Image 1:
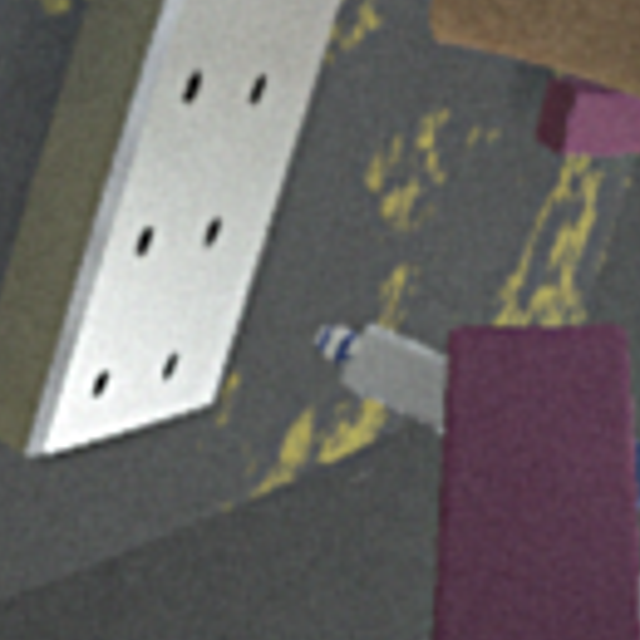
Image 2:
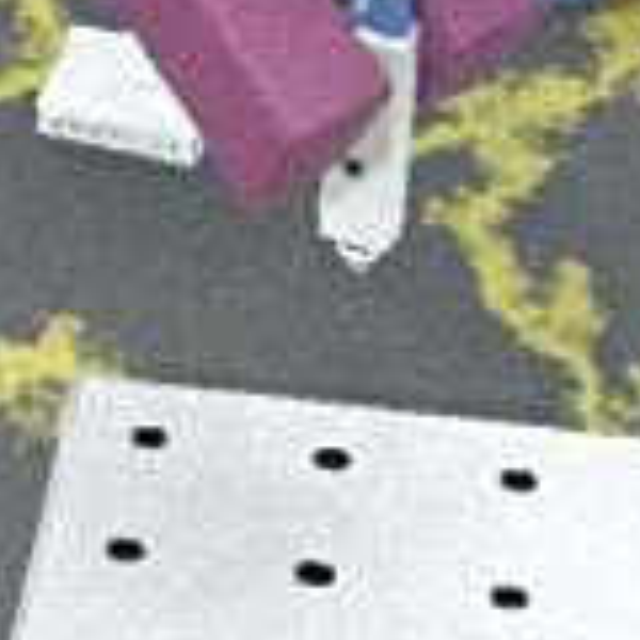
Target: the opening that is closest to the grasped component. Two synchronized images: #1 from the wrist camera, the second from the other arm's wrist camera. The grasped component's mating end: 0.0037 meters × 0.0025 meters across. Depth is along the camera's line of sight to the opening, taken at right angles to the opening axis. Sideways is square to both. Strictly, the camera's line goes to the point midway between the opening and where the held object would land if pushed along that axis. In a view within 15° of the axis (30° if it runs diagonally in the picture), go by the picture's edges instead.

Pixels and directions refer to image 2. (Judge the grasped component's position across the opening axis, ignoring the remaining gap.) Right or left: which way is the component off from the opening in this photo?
It's off to the right.

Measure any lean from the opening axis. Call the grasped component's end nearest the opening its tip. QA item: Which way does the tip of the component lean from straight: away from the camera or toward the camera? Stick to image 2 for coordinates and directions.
The tip leans 2° toward the camera.

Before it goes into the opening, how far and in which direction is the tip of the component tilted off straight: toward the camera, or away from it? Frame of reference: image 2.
2° toward the camera

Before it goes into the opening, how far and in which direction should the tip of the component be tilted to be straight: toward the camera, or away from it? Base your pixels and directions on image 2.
2° away from the camera

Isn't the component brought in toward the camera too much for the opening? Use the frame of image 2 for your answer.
No

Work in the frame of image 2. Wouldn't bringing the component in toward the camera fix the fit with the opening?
Yes

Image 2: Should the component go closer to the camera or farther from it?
Closer
